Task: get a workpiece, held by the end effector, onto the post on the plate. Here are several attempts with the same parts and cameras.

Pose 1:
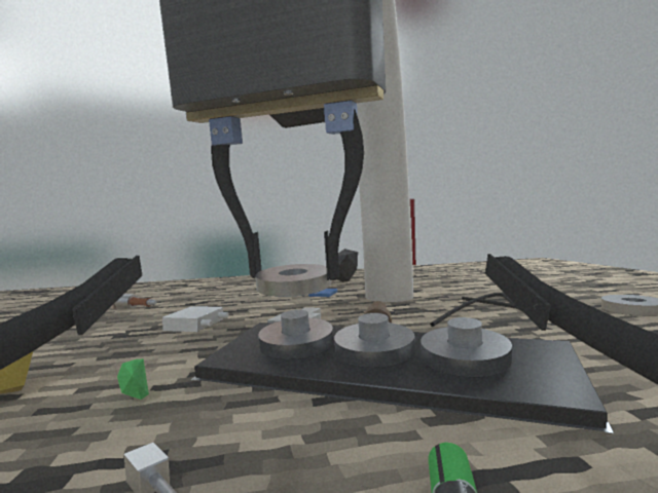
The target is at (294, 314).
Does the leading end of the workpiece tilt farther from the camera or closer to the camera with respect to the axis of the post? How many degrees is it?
Farther, 1°
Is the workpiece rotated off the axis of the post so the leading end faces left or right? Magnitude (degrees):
0°

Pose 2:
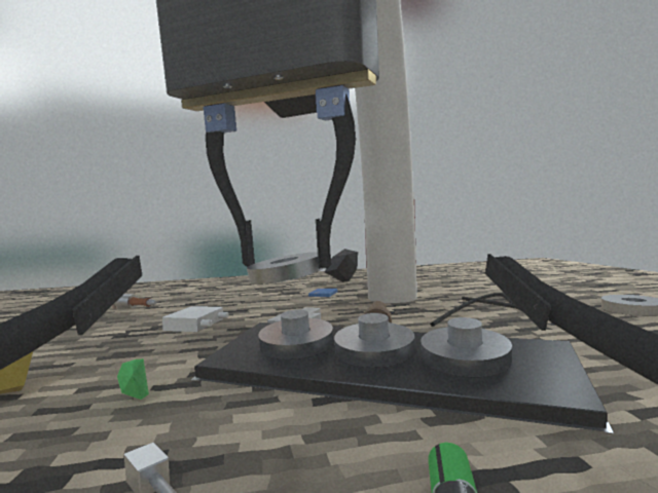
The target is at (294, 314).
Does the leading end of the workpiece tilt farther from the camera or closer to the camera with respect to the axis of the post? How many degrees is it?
Closer, 3°
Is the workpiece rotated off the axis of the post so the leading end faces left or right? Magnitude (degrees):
Right, 6°

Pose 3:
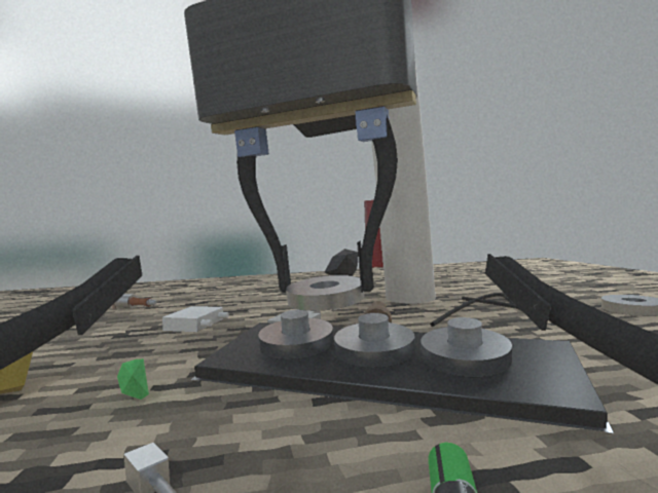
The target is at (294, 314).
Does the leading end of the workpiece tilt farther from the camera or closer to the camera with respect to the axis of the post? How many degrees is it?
Closer, 1°
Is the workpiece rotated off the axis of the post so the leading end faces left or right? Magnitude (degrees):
Right, 1°

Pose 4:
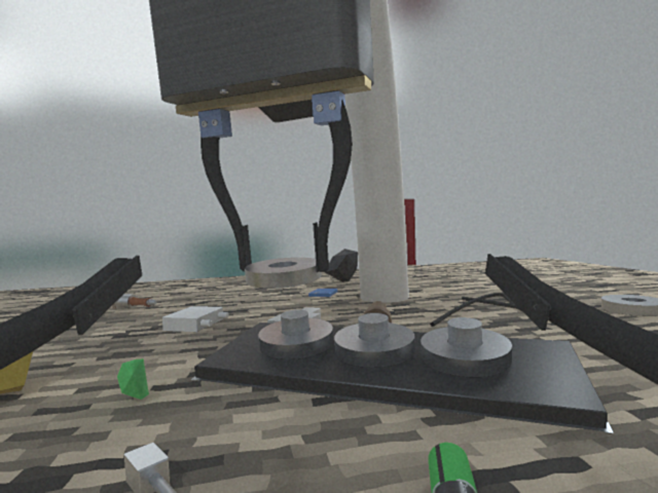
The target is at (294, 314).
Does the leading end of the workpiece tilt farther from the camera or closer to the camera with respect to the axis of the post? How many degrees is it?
0°
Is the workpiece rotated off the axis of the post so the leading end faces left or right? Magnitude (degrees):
0°

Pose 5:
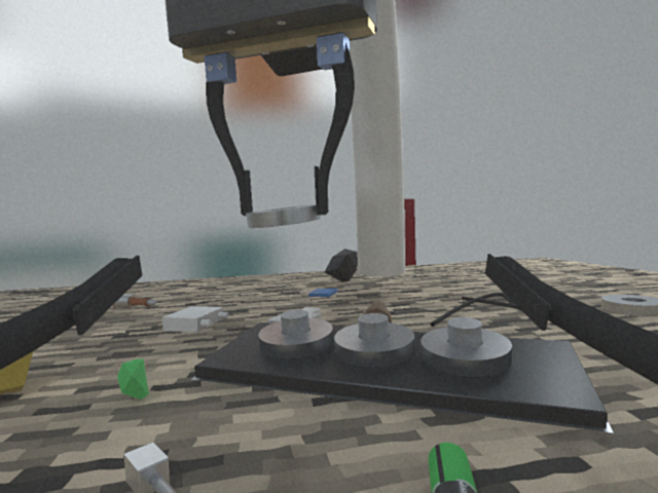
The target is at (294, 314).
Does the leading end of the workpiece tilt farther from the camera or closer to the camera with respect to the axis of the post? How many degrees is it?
Closer, 1°
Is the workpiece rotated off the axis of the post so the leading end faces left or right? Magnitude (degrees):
Right, 3°

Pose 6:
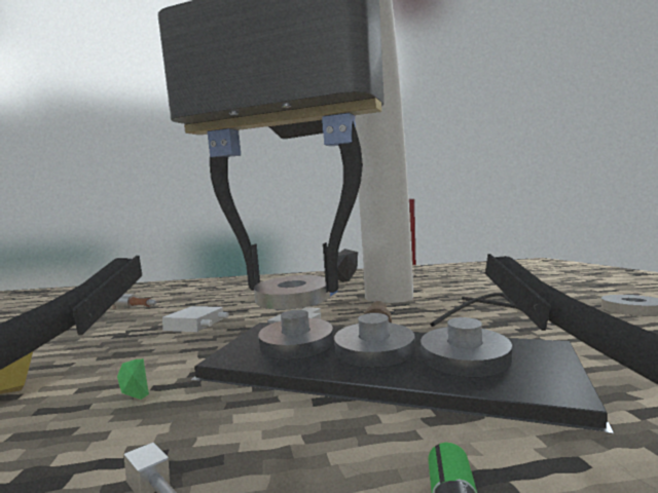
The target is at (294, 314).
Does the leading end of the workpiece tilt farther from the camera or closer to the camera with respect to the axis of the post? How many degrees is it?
0°
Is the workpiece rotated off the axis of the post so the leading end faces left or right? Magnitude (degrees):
0°

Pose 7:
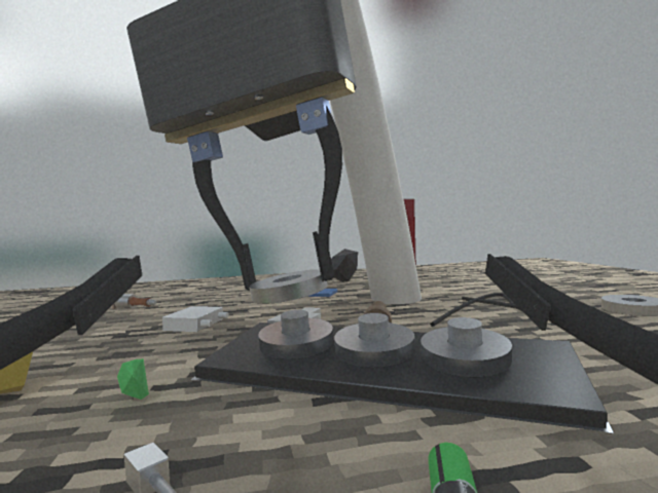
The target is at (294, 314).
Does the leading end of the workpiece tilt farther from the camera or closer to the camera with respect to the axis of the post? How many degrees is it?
Closer, 4°
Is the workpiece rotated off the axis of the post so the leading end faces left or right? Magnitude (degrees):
Right, 7°

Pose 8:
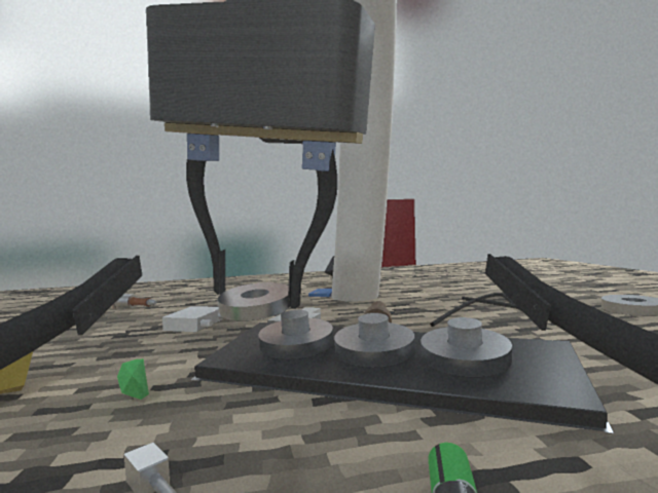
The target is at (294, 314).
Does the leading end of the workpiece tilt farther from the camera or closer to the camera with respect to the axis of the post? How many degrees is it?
Farther, 3°
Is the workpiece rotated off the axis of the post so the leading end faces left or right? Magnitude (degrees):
Right, 1°
